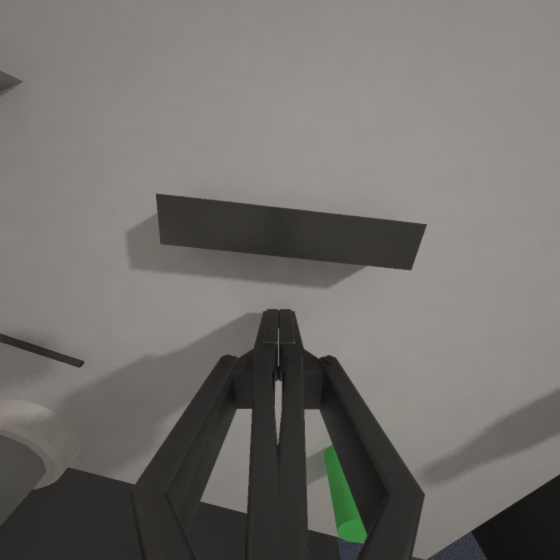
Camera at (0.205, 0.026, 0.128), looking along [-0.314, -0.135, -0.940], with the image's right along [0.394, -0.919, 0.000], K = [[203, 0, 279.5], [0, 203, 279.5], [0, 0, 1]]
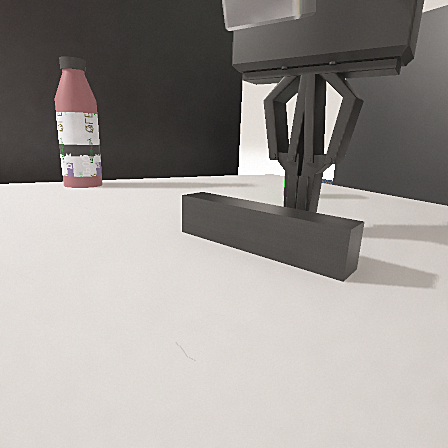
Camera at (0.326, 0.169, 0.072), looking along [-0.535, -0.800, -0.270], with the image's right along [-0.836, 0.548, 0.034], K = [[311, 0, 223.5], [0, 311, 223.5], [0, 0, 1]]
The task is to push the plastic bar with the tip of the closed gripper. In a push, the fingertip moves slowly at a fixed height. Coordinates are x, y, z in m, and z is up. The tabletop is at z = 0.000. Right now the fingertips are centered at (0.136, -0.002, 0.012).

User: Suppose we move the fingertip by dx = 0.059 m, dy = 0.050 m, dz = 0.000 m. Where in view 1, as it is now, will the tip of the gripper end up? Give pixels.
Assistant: (236, 207)

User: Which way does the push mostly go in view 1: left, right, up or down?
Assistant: up

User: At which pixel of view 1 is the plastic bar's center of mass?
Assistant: (290, 230)

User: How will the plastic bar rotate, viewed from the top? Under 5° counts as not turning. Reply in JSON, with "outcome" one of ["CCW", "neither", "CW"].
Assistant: {"outcome": "CW"}

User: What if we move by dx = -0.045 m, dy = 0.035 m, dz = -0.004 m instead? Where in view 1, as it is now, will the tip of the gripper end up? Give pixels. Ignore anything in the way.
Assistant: (210, 354)
